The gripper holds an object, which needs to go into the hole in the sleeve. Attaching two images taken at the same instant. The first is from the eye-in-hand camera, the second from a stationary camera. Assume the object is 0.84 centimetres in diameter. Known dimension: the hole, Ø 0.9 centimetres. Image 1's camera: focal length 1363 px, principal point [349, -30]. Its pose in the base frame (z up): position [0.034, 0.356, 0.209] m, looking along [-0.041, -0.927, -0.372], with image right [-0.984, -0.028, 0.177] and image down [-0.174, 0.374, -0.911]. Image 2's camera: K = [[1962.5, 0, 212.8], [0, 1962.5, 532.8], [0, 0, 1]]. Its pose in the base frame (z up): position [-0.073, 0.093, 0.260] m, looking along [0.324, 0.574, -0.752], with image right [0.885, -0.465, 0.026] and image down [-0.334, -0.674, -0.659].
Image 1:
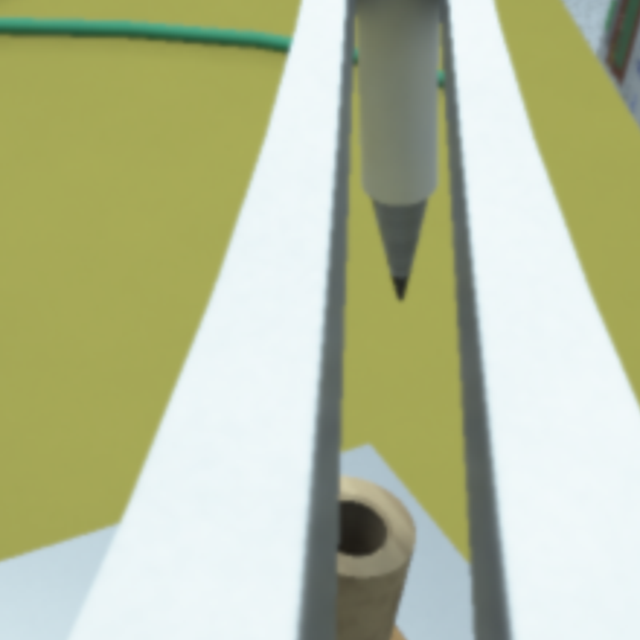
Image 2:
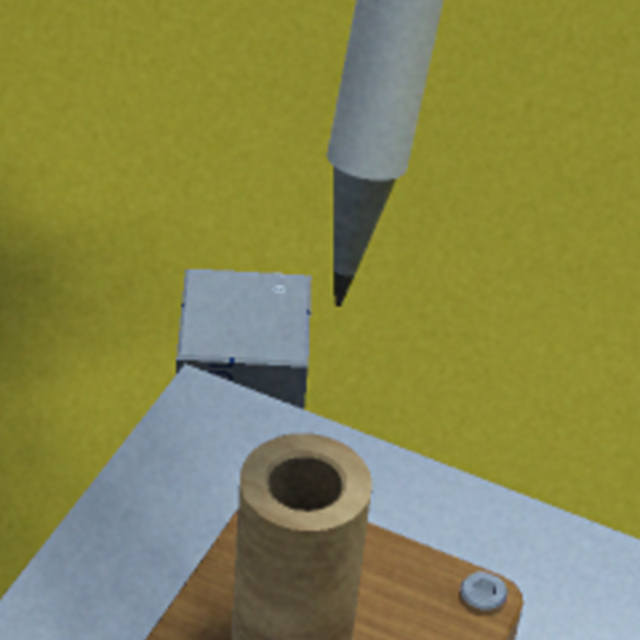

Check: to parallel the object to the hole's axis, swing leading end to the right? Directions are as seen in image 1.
no

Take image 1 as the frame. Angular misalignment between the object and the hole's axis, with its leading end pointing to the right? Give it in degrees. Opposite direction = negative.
10

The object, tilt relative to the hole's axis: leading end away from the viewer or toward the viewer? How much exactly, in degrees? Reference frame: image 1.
9° away

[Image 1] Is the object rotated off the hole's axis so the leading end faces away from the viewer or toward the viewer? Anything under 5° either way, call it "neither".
away

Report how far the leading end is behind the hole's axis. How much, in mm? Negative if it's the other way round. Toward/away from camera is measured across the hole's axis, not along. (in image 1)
3

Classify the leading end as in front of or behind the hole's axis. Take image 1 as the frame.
behind
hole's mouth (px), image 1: [351, 524]
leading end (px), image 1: [400, 298]
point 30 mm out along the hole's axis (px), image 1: [398, 322]
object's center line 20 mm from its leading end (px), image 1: [399, 158]
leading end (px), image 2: [337, 304]
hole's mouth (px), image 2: [305, 480]
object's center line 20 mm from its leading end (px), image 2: [372, 134]
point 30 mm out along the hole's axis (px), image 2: [322, 294]
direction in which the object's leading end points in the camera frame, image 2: [-0.14, 0.80, 0.59]
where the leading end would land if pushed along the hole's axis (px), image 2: [318, 498]
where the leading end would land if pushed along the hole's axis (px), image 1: [352, 505]

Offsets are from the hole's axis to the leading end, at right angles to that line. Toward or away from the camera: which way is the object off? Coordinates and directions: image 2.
Toward the camera
